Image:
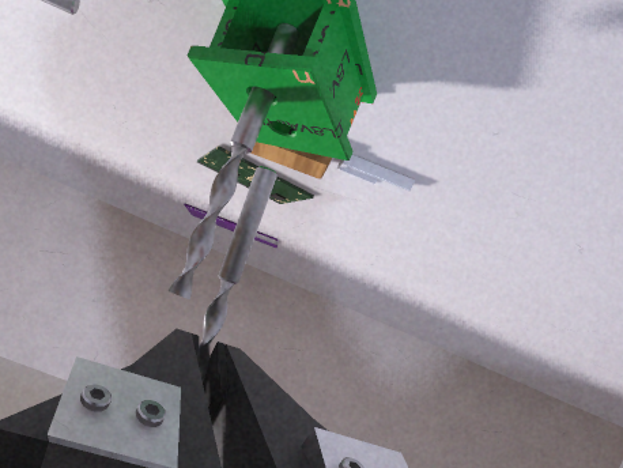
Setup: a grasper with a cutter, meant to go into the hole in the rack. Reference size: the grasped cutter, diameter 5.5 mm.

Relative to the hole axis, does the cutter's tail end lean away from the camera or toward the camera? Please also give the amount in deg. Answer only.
away, 4°

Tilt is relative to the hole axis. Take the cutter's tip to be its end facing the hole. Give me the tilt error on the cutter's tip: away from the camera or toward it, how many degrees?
Toward the camera, 4°

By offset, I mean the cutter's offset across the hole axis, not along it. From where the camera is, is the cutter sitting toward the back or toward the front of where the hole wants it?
front

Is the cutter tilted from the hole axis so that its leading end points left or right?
left

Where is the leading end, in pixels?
[267, 169]

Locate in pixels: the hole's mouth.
[282, 129]

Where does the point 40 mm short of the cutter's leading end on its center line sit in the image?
[214, 319]

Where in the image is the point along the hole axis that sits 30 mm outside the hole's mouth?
[237, 236]

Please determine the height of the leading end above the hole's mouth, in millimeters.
12.1 mm

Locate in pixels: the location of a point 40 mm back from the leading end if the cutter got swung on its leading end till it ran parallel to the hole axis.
[206, 317]

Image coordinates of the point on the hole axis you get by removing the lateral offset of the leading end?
[264, 172]

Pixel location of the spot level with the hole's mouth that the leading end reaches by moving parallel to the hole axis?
[286, 124]

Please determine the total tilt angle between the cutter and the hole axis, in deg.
5°
